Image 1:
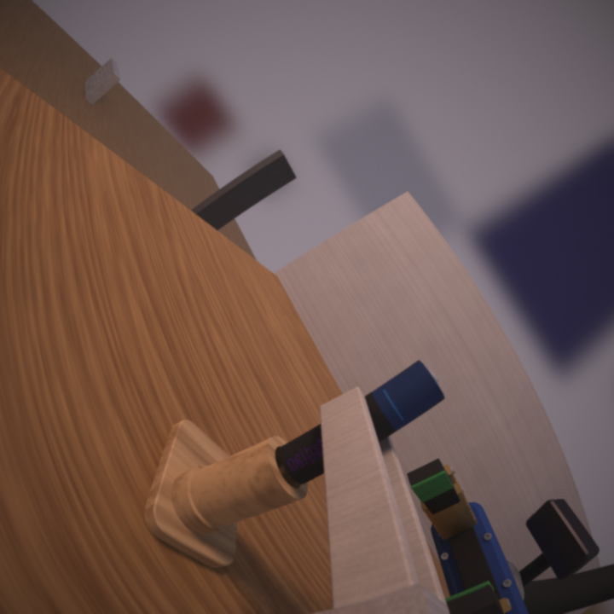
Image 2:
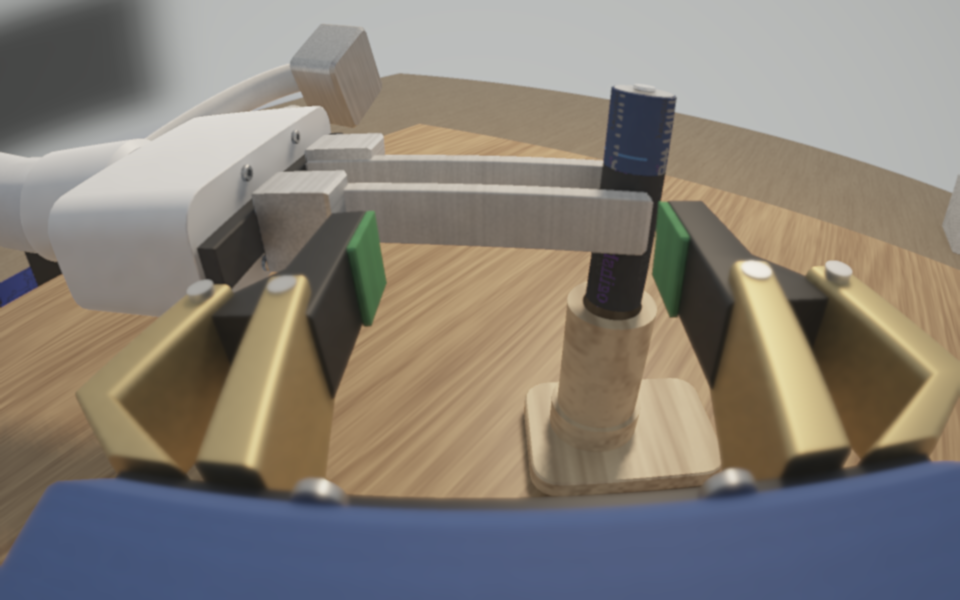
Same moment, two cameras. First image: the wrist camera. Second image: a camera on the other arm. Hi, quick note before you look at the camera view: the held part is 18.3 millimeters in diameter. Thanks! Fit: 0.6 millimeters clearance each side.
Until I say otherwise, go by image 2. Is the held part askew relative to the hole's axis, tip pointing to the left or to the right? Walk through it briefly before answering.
Tip at (613,297)
50 mm back along its center line: (637,142)
If it were straight, that would be at (632,144)
The difference has a component of 5.2 px to the right
At about 3.58 px/mm, that's 5.2 / 3.58 = 1.5 mm
Its tail end leans asin(1.5 / 50) = 2° that way, so its tip points to the left
Answer: left
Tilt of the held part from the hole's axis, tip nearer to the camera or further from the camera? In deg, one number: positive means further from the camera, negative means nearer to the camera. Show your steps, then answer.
If it were straight, the held part would be seen about 58° from end-on
It's seen about 61° from end-on
Its tail end leans 61 - 58 = 3° further from the camera, so its tip points nearer to the camera
Answer: -3
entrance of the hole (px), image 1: (288,467)
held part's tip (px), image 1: (292,465)
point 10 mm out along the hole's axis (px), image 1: (309,457)
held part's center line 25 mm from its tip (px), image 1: (344,435)
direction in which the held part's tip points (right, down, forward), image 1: [-0.82, 0.57, 0.10]
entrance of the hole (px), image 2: (612,302)
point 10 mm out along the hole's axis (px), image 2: (616,275)
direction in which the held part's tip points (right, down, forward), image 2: [-0.04, 0.86, 0.51]
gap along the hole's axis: 1.9 mm
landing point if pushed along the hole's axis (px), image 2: (612,302)
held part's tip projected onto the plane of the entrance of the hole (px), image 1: (288,466)
